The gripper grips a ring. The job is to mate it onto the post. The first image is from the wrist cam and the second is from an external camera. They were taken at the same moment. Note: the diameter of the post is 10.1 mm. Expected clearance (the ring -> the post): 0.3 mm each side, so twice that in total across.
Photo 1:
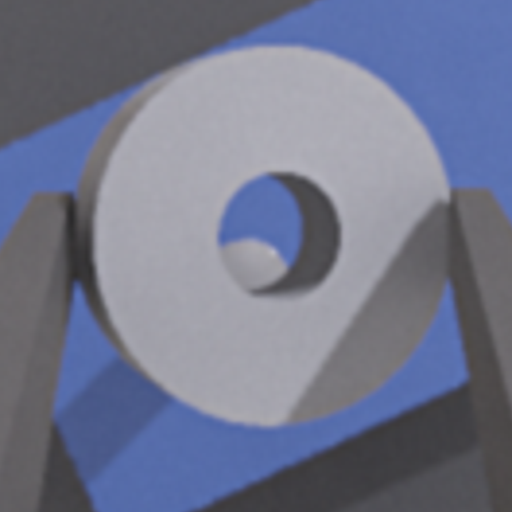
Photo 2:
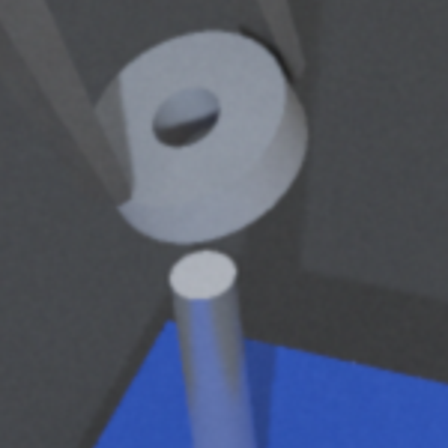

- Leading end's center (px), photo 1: (244, 230)
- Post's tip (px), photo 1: (245, 288)
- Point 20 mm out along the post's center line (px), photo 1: (242, 294)
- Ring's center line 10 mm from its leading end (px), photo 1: (278, 236)
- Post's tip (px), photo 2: (202, 275)
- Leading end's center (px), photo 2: (210, 155)
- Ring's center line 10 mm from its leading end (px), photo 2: (187, 119)
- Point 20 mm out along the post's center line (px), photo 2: (191, 185)
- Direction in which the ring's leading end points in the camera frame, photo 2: [0.20, 0.66, 0.72]
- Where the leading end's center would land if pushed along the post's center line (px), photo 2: (227, 294)
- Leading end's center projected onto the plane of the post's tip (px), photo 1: (247, 232)

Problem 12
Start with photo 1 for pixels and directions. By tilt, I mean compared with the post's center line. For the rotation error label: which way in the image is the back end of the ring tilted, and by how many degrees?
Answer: Right, 17°

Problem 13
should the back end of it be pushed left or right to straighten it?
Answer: left

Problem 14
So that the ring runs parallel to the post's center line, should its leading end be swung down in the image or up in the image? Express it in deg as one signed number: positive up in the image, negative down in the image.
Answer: -3

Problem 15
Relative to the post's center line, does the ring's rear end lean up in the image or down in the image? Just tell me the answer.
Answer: Down

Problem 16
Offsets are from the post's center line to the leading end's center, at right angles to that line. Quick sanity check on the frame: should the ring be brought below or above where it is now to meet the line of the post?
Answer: Below

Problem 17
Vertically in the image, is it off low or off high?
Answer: High

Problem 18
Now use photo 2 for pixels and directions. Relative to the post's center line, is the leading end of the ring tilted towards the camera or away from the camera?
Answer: Away

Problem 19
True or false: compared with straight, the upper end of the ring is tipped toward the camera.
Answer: True

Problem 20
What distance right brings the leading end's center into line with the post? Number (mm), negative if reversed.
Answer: -3.3

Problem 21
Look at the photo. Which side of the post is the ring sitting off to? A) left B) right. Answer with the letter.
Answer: B
